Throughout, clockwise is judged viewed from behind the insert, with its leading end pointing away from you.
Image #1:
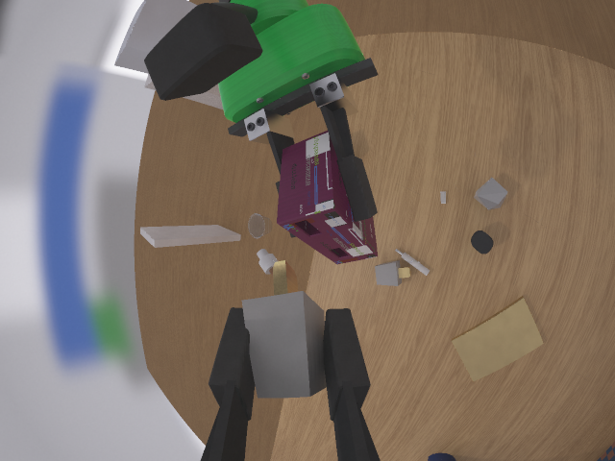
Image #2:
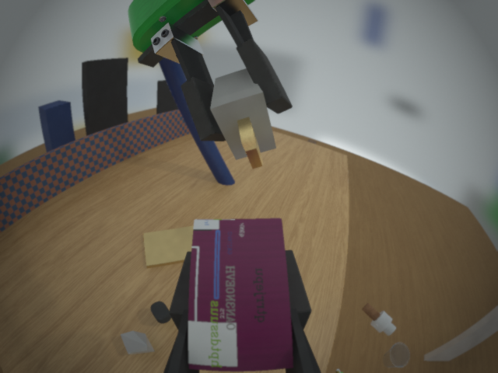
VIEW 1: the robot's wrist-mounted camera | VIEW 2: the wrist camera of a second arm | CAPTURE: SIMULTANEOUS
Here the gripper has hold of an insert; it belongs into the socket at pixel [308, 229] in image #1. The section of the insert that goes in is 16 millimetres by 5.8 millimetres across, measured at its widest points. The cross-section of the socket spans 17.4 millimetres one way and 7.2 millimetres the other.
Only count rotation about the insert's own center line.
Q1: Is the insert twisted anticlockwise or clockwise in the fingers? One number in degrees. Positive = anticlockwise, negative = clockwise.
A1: +18
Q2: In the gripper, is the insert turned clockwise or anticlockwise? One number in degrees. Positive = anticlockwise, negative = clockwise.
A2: +18
